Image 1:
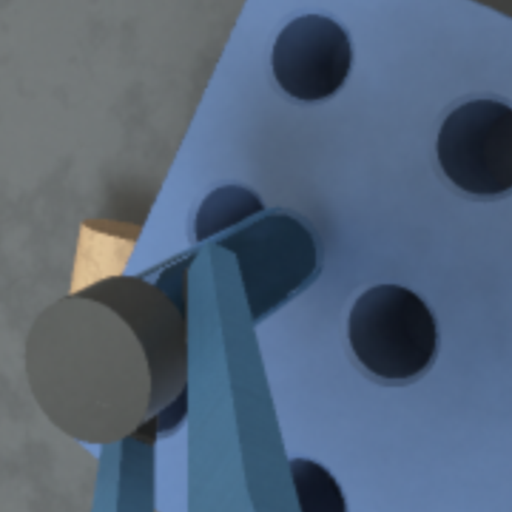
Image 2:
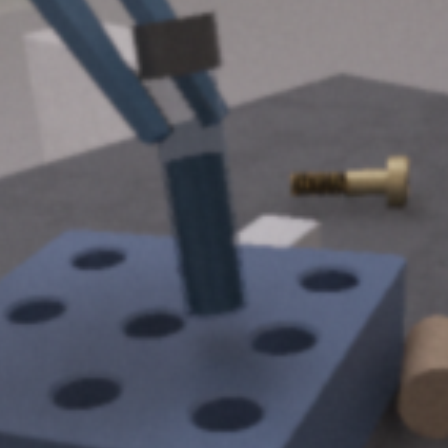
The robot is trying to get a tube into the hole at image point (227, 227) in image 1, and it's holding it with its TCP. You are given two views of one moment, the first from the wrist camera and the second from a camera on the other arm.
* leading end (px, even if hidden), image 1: (284, 249)
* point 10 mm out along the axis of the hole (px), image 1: (205, 229)
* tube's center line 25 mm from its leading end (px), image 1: (233, 280)
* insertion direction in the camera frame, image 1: [0.53, 0.09, 0.84]
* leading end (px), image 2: (217, 310)
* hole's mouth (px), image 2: (283, 337)
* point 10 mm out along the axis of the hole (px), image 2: (282, 305)
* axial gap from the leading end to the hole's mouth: 9 mm
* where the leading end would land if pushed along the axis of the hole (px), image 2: (219, 339)
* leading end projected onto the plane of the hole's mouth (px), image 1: (302, 247)

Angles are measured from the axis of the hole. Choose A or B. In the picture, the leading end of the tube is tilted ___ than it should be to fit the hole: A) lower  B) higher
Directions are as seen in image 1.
B

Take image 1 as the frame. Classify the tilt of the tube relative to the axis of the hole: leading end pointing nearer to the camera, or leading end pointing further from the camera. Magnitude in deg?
further, 2°

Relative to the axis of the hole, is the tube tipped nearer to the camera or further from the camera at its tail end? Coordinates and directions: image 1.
nearer

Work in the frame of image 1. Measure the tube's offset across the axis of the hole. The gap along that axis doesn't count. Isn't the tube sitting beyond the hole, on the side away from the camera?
No

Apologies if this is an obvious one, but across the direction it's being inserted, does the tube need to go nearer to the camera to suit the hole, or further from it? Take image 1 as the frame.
further

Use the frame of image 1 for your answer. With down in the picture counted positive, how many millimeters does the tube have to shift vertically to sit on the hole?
-6 mm

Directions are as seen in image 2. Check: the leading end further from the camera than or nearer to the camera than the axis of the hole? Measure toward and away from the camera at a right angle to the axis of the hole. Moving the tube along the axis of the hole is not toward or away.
further

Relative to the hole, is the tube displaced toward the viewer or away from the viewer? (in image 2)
Away from the viewer

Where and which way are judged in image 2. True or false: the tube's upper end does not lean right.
true

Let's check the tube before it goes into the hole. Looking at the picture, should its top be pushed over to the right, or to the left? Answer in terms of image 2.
Right
